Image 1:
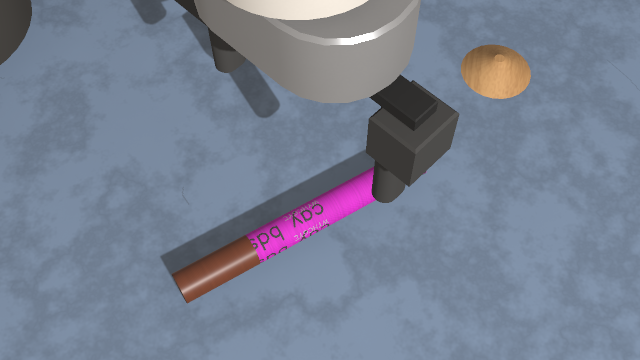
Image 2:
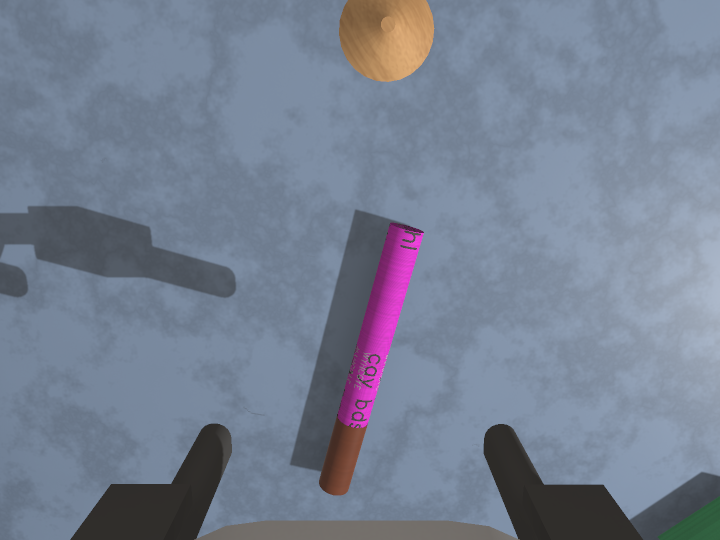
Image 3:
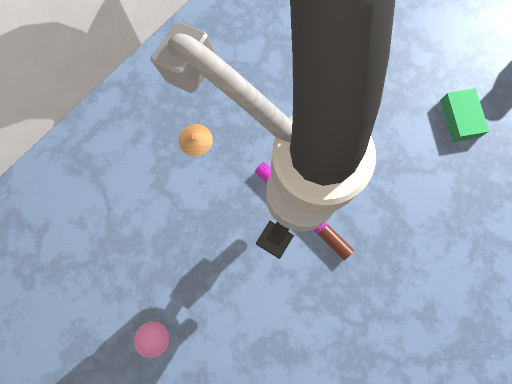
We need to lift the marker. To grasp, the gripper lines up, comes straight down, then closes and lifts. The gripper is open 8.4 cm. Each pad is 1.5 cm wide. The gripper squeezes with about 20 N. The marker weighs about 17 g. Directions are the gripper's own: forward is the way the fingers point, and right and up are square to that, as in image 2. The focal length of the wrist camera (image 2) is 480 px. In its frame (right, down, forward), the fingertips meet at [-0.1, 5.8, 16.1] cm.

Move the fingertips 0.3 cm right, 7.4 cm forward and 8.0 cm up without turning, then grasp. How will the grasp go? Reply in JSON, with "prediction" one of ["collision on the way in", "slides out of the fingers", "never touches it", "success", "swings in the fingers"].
{"prediction": "never touches it"}
